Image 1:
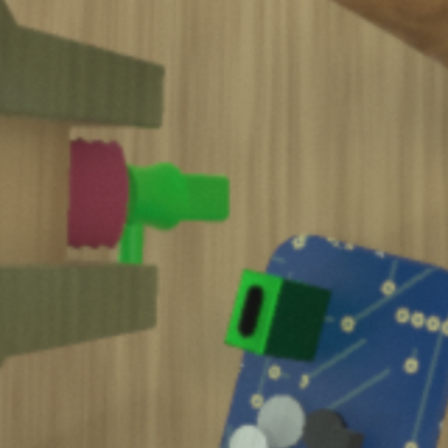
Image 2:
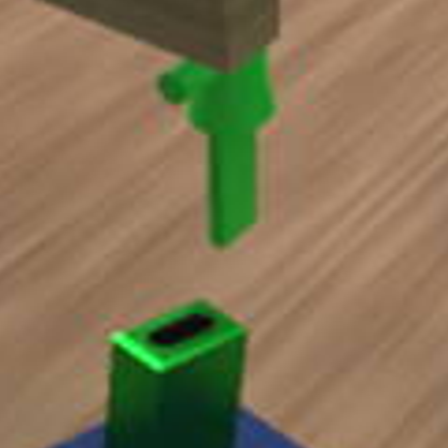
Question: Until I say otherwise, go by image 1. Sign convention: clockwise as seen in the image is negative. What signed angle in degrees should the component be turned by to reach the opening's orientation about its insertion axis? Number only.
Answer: -10.2
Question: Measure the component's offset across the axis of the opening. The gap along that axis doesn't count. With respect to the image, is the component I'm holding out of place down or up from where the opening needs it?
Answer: up
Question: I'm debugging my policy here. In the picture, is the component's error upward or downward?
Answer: Upward
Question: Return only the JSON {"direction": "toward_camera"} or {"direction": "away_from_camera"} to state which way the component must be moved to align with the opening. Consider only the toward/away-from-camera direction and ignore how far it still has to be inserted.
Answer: {"direction": "toward_camera"}
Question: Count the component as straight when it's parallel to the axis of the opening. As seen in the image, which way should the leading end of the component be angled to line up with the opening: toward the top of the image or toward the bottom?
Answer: bottom
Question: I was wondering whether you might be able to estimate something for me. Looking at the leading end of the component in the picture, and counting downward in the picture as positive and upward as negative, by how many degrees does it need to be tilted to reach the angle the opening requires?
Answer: +8.4°
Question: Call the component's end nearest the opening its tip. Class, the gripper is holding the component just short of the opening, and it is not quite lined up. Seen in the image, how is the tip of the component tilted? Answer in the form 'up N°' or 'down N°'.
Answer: up 8.4°
